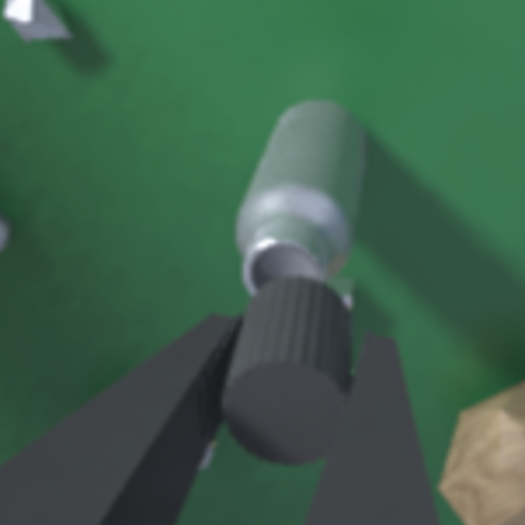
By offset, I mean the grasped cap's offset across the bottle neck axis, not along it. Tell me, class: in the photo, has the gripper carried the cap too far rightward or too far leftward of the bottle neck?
It has carried it too far rightward.
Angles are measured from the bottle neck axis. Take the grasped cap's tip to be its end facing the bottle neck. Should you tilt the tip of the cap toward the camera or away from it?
toward
